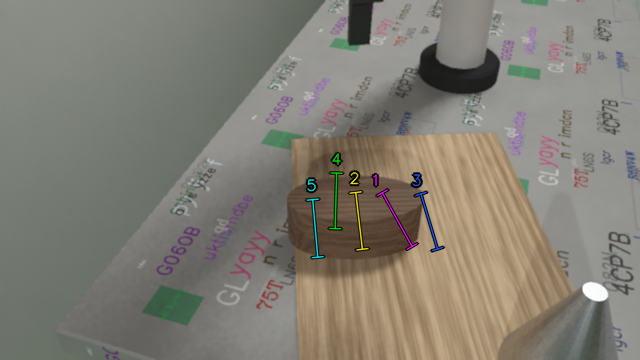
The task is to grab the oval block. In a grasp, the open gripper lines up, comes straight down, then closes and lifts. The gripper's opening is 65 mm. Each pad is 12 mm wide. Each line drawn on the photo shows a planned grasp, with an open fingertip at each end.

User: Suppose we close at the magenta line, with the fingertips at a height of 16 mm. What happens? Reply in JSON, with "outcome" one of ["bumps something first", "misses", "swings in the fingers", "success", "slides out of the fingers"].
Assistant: {"outcome": "success"}
